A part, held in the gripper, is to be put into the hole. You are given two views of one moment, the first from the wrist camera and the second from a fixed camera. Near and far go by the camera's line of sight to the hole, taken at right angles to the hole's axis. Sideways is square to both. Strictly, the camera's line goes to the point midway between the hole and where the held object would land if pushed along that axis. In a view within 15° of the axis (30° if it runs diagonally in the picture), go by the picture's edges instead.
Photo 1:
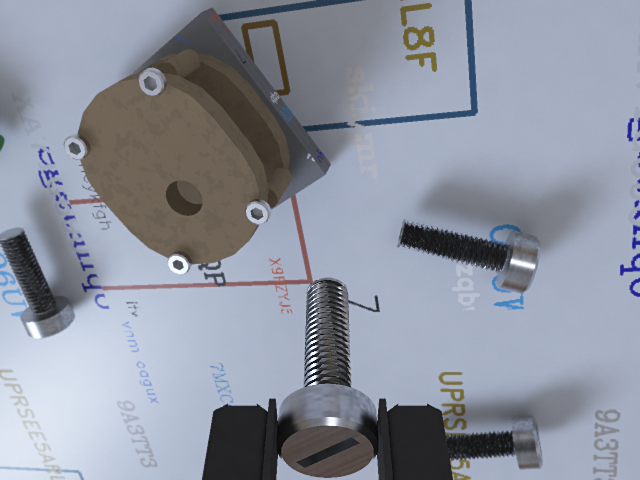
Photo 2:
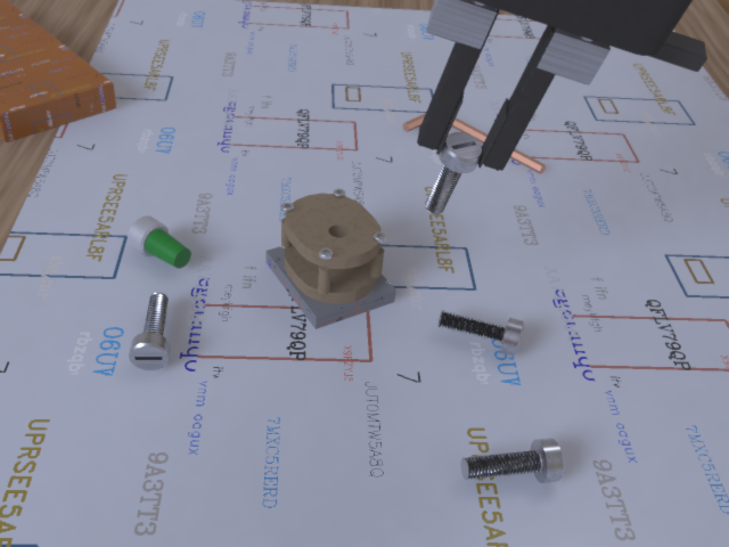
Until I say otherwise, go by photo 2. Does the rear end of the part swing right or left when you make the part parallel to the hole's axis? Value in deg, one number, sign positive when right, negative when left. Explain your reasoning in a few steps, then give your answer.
Tip at (434, 207)
30 mm back along its center line: (460, 153)
If it were straight, that would be at (444, 141)
The difference has a component of 15.7 px right
At about 2.72 px/mm, that's 15.7 / 2.72 = 5.8 mm
Its rear end leans asin(5.8 / 30) = 11° that way, so its tip points left
So: -11

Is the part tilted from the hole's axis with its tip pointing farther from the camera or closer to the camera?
farther

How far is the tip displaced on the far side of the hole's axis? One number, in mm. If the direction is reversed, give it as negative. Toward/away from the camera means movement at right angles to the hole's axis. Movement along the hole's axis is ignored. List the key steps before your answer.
Photo 2: tip at (434, 207), hole at (338, 231)
Photo 1: tip at (327, 291), hole at (184, 198)
Let g be the gap along the axis, d the offset away from photo 2's camera, and s the offset to the right in photo 2
s ≈ 37.3 mm
In photo 2 it looks 12.1 mm out along the axis: 0.8 g + 0.6 d - 0.04 s = 12.1
In photo 1 it looks -5.1 mm out along the axis: 0.57 g - 0.58 d - 0.58 s = -5.1
Solving: g = 22.1 mm, d = -6.8 mm
So: -6.8

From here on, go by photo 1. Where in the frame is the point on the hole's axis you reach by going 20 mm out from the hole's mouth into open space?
(144, 240)

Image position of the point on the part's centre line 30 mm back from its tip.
(327, 428)

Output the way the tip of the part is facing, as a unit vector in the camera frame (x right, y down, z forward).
[0.00, -0.63, 0.78]

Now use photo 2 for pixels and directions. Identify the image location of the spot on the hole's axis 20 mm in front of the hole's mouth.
(341, 191)

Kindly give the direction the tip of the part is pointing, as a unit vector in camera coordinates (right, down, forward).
[-0.24, 0.60, 0.77]

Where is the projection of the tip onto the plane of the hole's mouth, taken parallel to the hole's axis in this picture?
(426, 251)

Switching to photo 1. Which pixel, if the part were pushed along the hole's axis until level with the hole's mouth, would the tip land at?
(347, 236)

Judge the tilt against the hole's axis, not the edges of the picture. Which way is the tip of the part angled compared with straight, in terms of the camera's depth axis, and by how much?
Toward the camera, 3°

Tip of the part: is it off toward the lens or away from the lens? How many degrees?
Toward the lens, 3°

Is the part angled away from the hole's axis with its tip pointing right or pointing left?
left

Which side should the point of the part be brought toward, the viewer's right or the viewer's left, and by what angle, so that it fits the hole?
The viewer's right, 15°

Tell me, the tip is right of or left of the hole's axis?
right

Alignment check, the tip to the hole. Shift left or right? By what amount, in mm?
left, 35.0 mm
